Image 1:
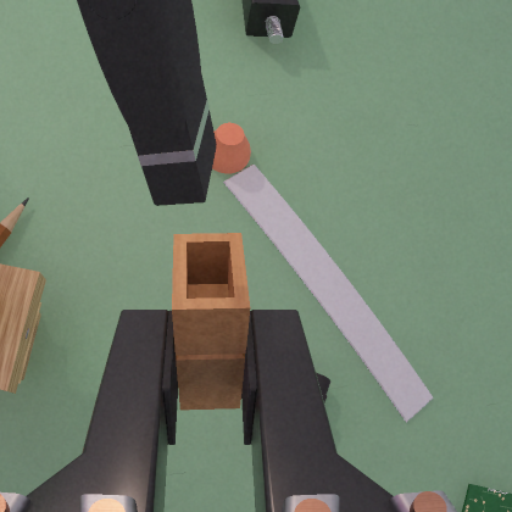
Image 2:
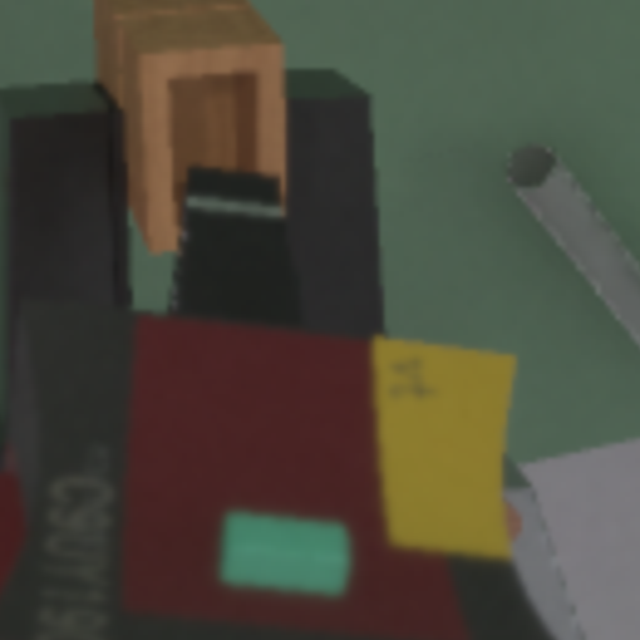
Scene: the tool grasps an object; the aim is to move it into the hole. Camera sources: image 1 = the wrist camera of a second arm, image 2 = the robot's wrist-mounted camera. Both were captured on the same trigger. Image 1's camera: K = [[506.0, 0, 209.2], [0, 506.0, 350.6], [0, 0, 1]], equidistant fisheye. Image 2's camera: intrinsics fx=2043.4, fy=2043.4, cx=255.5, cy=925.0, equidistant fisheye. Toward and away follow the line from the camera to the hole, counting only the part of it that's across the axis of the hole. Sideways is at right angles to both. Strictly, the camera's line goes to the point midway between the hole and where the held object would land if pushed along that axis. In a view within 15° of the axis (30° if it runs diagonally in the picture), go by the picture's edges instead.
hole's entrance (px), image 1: (209, 268)
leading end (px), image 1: (187, 176)
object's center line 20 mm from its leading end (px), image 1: (150, 36)
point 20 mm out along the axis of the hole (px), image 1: (209, 157)
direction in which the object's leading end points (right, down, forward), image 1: [0.18, 0.55, 0.81]
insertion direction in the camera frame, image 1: [0.00, 0.61, 0.80]
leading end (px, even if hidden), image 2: (222, 242)
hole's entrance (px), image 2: (215, 149)
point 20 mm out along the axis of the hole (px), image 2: (268, 239)
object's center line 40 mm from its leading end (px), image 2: (231, 543)
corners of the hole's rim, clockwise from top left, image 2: (168, 78), (257, 70), (260, 218), (174, 226)
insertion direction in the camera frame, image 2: [-0.21, -0.65, 0.74]
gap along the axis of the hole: 17.8 mm
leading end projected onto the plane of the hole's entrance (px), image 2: (179, 162)
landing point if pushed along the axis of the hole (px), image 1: (190, 272)

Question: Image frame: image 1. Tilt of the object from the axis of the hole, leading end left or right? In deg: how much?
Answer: right, 10°

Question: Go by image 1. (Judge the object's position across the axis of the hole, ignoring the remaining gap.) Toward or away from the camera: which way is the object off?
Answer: Toward the camera

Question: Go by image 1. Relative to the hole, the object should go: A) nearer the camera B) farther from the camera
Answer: B

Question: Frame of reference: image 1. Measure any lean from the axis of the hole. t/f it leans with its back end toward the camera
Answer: true

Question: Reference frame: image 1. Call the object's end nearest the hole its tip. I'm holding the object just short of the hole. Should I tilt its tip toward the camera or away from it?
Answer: Toward the camera.

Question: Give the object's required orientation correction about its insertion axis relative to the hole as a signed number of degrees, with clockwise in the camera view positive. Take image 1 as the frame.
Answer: -9°
